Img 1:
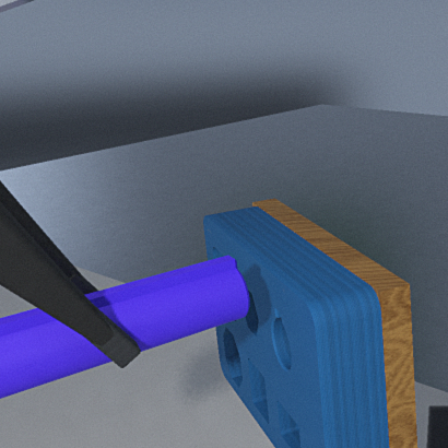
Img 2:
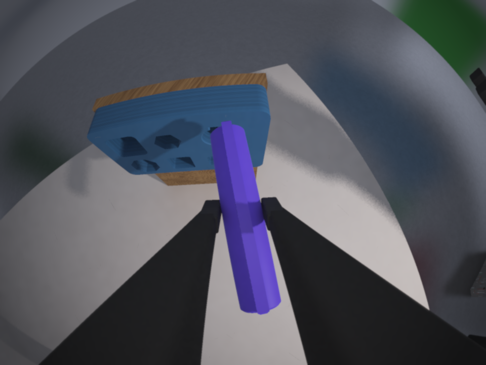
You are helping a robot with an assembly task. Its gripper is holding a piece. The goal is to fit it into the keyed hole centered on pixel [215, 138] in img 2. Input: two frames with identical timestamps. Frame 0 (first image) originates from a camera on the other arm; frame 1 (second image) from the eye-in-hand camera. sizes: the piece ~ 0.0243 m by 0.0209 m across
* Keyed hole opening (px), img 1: (280, 344)
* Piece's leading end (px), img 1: (238, 290)
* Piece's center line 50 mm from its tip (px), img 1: (100, 332)
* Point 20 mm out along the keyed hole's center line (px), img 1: (232, 357)
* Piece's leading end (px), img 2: (227, 133)
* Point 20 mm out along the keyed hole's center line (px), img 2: (215, 160)
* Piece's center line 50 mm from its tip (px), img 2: (242, 215)
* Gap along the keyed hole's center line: 18.0 mm
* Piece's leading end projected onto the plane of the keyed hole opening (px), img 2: (226, 110)
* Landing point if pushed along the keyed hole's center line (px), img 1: (283, 279)
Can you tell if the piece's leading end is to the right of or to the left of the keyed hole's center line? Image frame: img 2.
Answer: Right
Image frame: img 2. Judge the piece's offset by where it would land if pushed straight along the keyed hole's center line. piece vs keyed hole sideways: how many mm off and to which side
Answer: 7.7 mm, right
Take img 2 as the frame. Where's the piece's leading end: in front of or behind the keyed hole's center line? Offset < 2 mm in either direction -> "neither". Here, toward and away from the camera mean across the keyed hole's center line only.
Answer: In front
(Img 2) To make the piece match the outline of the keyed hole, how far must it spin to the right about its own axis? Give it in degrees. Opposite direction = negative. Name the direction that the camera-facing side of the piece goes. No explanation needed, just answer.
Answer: -1
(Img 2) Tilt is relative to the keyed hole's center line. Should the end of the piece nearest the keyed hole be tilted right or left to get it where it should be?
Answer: right
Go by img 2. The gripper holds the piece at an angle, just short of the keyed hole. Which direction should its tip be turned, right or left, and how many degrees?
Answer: Right, 8 degrees
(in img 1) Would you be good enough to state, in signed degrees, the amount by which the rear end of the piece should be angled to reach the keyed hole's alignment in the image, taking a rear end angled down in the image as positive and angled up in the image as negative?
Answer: -4°
